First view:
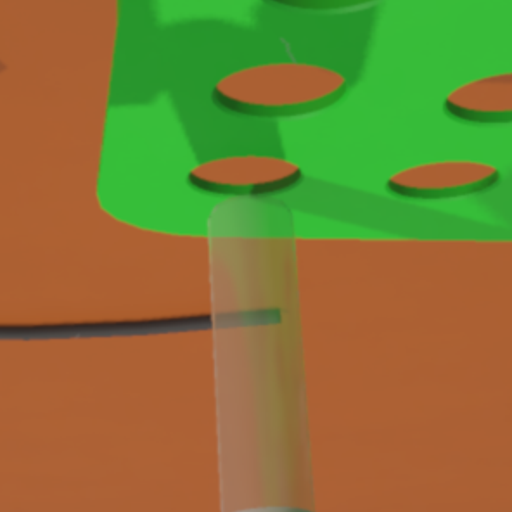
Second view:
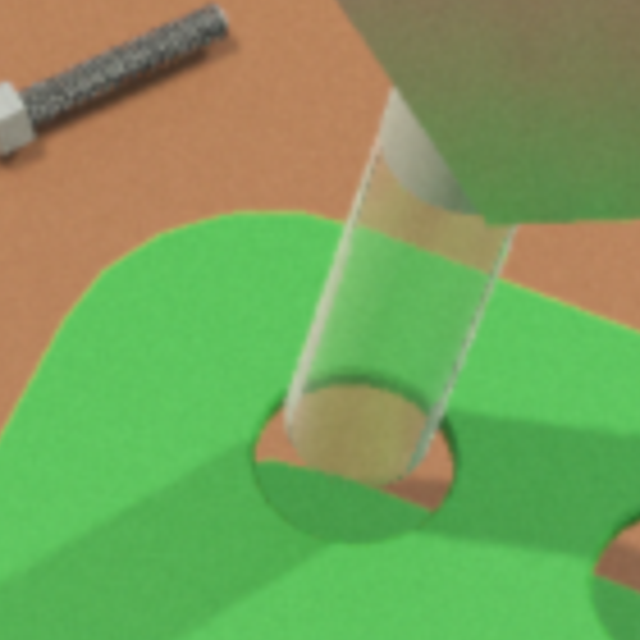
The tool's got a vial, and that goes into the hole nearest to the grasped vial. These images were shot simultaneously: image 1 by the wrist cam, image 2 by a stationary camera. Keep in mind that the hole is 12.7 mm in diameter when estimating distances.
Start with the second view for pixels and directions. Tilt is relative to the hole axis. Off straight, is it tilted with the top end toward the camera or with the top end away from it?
Top toward
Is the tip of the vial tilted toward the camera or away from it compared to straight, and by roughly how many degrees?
Away from the camera, 2°
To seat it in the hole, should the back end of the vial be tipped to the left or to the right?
left
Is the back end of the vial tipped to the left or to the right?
right
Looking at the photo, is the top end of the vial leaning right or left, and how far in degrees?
Right, 7°
